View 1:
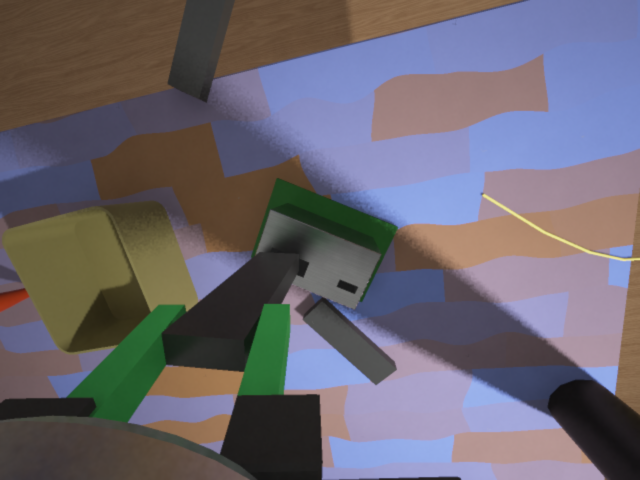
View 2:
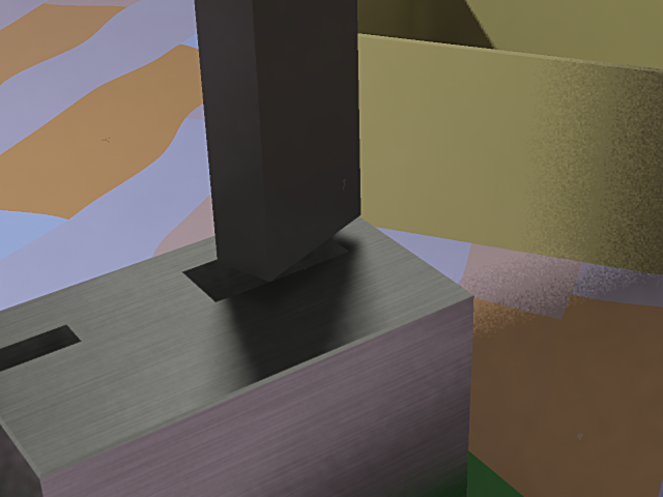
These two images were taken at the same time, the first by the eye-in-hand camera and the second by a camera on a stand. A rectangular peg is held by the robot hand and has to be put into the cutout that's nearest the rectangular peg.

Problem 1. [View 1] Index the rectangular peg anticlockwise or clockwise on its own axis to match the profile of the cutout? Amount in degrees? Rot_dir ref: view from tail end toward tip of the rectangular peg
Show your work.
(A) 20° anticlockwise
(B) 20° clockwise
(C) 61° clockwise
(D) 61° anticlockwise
Across its tip, its midline runs from [259, 260] to [299, 262]
Matched to the cutout, that would run from [260, 253] to [297, 268]
So it's rolled about 20° anticlockwise
=> B
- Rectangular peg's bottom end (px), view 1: [279, 261]
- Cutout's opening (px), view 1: [287, 262]
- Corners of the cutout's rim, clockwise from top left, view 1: [271, 247], [309, 262], [303, 277], [266, 262]
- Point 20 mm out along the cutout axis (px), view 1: [281, 271]
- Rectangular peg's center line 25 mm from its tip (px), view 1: [270, 272]
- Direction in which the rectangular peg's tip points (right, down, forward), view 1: [0.10, -0.26, 0.96]
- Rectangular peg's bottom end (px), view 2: [291, 237]
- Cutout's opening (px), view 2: [266, 261]
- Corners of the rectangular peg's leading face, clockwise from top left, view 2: [217, 262], [310, 198], [361, 215], [269, 281]
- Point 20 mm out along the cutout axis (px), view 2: [260, 173]
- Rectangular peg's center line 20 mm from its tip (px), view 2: [286, 149]
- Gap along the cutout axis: 3.2 mm
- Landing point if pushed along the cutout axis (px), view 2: [291, 251]
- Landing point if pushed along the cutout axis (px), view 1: [280, 260]
